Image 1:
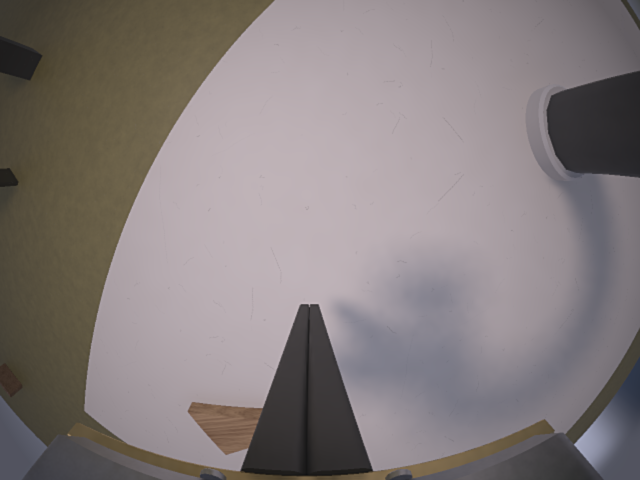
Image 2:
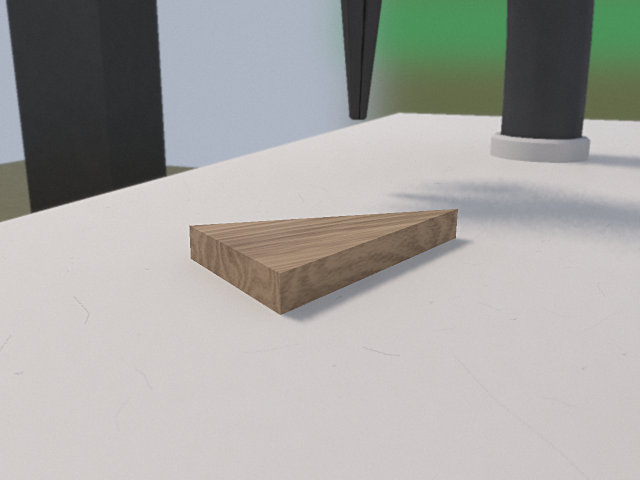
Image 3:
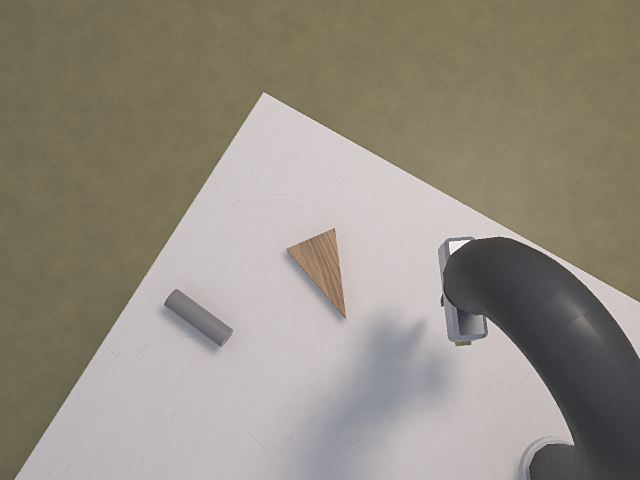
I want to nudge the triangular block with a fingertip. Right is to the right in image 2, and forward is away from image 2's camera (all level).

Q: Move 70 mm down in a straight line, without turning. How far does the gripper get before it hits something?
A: About 48 mm
